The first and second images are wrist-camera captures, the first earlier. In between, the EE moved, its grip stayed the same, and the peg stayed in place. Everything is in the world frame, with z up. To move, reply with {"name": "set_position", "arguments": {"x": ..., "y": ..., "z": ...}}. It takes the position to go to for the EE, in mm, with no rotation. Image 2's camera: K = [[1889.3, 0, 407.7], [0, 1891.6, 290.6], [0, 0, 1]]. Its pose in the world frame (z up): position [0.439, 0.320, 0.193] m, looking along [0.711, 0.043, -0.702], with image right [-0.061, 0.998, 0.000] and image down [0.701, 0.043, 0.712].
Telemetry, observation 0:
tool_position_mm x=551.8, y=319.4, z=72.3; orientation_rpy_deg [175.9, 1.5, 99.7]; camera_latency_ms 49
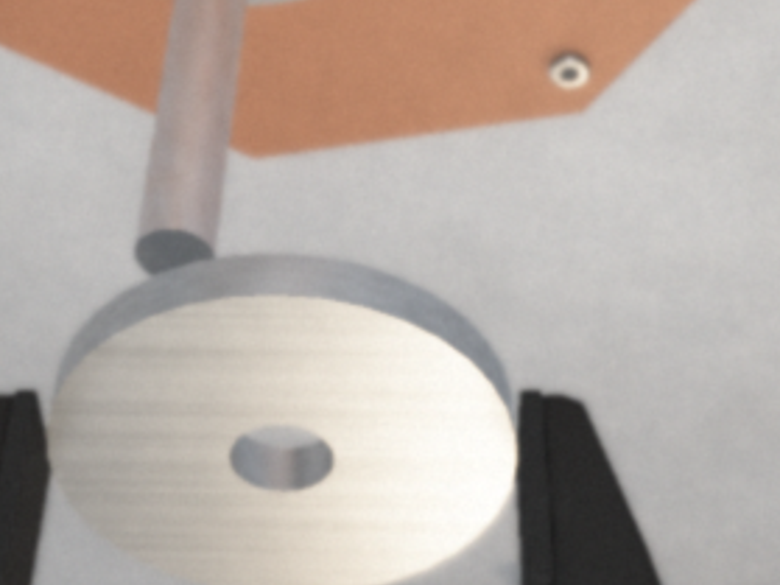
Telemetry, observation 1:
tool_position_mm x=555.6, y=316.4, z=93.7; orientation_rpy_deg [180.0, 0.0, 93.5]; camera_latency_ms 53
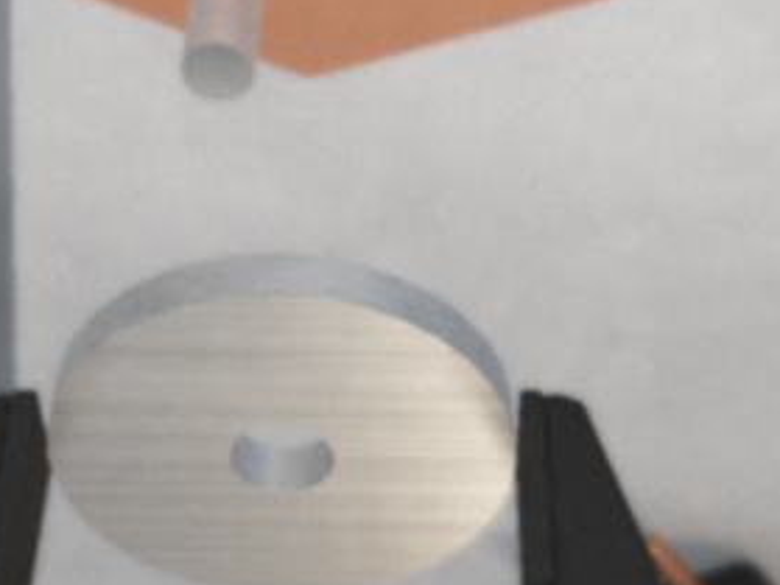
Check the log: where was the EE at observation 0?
x=551.8, y=319.4, z=72.3
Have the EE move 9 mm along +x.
{"name": "set_position", "arguments": {"x": 564.6, "y": 316.4, "z": 93.7}}
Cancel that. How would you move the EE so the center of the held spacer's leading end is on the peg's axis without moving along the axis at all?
{"name": "set_position", "arguments": {"x": 544.3, "y": 308.9, "z": 93.7}}
